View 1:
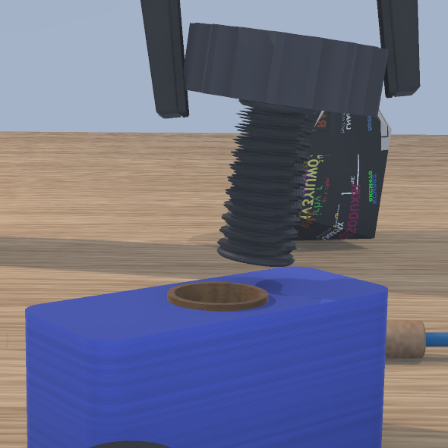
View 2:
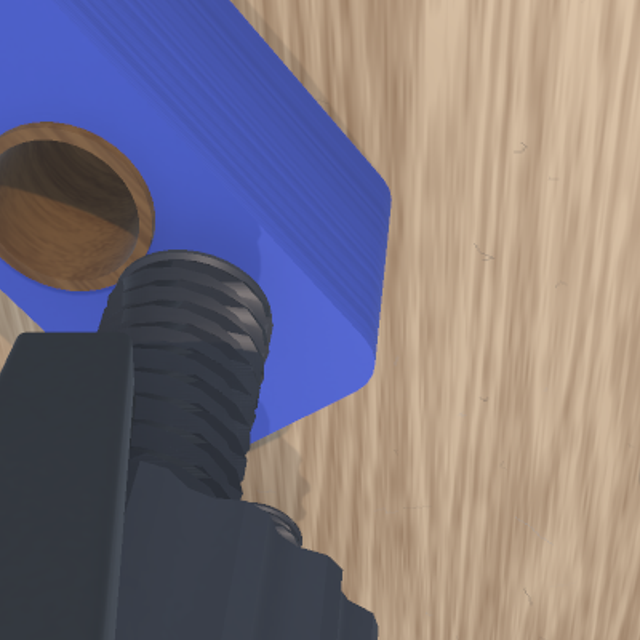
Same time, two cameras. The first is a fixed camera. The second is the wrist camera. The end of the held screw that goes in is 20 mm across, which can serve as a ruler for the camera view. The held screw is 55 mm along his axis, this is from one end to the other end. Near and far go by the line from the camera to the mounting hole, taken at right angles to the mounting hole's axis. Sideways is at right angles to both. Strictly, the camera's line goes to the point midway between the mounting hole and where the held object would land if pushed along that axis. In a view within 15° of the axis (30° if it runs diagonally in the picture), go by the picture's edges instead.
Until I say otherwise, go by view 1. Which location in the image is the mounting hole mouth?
(217, 292)
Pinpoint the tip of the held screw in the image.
(254, 258)
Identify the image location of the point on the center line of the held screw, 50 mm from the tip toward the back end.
(285, 56)
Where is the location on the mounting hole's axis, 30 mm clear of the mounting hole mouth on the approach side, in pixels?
(219, 164)
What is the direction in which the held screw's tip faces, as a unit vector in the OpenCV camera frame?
[-0.14, 0.98, 0.15]
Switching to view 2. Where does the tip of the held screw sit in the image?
(193, 306)
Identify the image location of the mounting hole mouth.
(59, 213)
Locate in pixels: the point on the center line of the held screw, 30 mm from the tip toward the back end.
(132, 525)
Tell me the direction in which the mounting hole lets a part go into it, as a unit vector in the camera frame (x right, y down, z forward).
[0.22, -0.52, 0.83]
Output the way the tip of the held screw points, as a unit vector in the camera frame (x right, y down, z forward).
[0.19, -0.63, 0.76]
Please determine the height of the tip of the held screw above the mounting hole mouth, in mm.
4.9 mm
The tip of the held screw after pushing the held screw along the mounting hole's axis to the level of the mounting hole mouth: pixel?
(201, 283)
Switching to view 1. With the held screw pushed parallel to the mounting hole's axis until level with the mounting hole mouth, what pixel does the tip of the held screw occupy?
(254, 277)
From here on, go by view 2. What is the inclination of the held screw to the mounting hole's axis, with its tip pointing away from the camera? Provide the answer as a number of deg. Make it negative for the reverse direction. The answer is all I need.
-6
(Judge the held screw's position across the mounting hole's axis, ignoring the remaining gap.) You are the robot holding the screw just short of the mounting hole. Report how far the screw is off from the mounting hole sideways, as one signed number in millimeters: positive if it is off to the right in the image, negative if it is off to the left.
+19.6 mm
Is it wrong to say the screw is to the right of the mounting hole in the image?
No
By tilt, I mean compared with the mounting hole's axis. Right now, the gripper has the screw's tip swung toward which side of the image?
Left
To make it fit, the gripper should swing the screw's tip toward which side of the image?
Right
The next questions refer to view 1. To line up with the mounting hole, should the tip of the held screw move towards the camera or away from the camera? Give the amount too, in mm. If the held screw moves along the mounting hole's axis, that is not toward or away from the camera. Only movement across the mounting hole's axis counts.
Towards, 17.5 mm
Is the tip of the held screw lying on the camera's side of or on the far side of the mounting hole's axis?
Far side
